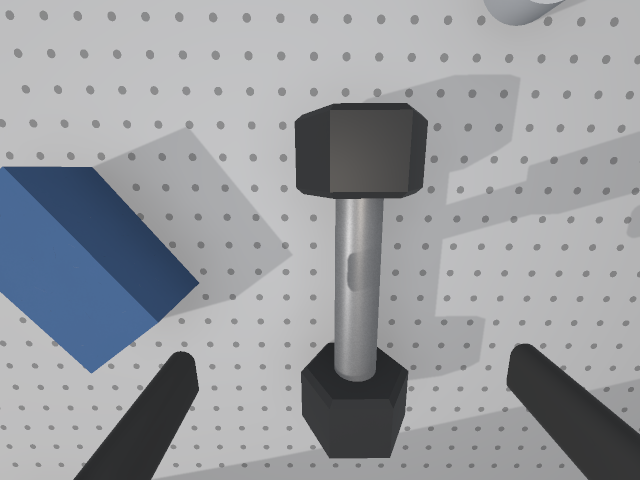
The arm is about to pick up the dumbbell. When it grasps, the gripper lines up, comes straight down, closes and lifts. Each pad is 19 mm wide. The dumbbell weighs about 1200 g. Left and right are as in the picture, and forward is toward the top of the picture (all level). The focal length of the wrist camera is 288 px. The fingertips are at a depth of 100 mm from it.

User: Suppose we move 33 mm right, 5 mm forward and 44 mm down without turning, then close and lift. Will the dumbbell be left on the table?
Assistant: Yes.

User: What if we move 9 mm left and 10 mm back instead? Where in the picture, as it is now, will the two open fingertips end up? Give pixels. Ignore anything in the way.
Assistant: [176, 397] and [477, 390]

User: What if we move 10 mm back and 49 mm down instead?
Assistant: [238, 324] and [444, 319]

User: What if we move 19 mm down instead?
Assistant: [216, 341] and [477, 335]

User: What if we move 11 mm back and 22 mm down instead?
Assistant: [221, 360] and [470, 355]

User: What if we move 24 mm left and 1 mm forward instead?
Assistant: [128, 370] and [437, 363]

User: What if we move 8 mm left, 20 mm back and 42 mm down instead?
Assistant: [220, 349] and [432, 344]

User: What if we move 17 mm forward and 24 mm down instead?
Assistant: [217, 297] and [475, 291]
